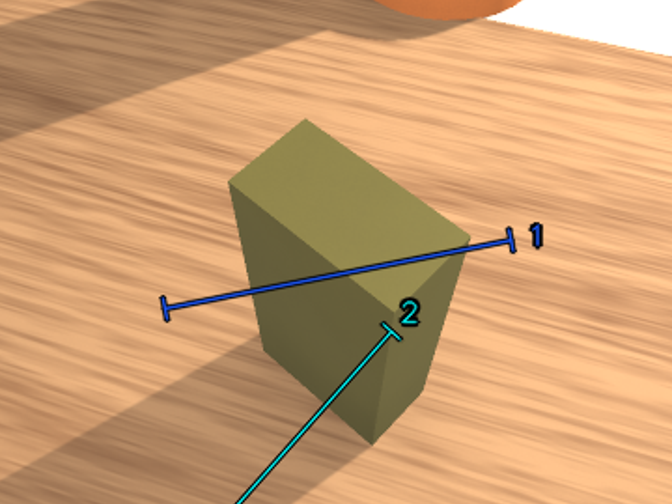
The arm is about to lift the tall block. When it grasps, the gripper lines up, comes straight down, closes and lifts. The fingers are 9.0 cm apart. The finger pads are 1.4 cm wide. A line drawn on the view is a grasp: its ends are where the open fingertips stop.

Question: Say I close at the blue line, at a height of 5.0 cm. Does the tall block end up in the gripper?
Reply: Yes
